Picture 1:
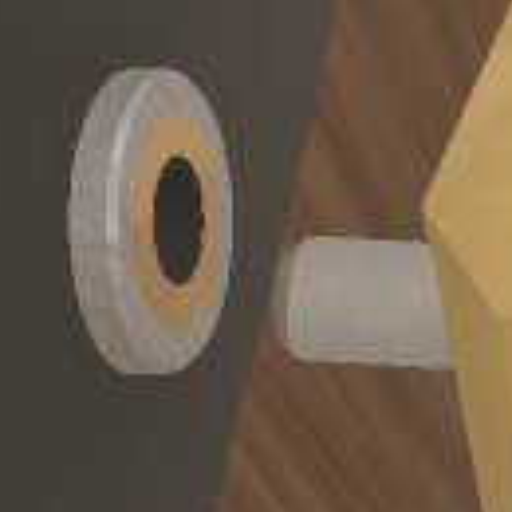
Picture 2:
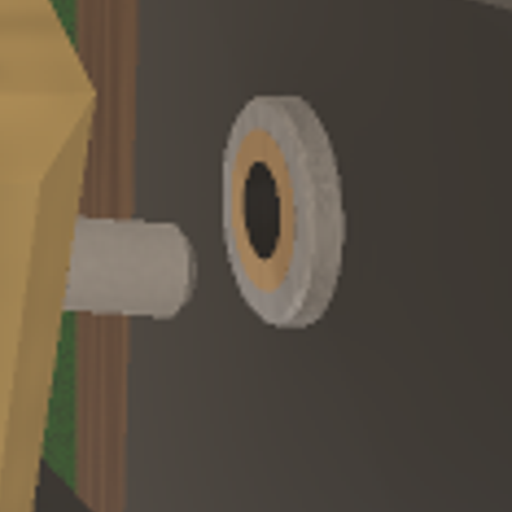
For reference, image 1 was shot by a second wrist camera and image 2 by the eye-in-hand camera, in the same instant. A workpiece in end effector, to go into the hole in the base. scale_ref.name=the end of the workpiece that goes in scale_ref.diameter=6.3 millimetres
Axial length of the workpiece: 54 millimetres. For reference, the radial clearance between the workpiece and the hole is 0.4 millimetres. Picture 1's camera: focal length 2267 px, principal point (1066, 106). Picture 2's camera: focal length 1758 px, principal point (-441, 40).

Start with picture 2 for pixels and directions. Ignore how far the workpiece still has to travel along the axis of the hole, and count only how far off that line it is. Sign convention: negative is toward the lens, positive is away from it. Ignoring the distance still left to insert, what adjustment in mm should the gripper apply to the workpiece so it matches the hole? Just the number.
5.8
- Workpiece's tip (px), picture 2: (182, 271)

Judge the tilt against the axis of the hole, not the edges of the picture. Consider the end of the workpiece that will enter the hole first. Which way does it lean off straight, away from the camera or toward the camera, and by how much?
Away from the camera, 4°
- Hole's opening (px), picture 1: (178, 220)

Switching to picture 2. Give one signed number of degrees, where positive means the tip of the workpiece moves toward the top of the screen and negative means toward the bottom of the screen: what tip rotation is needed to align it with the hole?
5
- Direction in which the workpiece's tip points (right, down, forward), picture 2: [1.00, 0.08, 0.04]
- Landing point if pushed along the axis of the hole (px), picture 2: (298, 268)

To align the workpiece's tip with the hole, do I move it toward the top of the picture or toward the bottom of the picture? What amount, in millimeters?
4.1 mm up

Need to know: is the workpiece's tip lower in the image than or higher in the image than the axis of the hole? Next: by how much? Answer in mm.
4.1 mm lower
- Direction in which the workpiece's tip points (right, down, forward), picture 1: [-1.00, -0.07, -0.05]
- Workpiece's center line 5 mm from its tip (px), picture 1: (385, 302)
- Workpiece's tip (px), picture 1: (286, 295)
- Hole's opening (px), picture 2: (261, 210)
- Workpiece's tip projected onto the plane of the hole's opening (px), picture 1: (133, 299)
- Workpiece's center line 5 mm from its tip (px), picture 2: (111, 266)

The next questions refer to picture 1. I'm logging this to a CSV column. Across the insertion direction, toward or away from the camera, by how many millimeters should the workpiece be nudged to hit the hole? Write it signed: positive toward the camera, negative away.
-5.8

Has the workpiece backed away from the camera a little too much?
No
